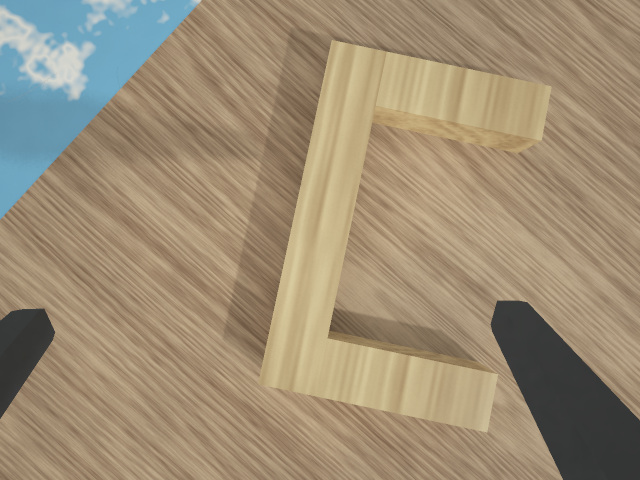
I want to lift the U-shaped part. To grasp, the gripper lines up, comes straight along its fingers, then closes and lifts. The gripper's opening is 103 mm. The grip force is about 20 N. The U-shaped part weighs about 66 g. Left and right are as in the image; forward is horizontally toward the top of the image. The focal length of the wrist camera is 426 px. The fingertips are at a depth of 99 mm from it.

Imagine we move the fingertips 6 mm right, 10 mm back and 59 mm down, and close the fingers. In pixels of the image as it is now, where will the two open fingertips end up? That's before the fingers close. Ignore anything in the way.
(165, 325) and (443, 320)

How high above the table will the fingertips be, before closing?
20 mm

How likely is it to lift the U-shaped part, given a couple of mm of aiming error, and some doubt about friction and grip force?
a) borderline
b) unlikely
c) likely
a

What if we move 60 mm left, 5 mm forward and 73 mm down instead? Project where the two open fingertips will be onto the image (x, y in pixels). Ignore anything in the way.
(13, 282) and (270, 278)
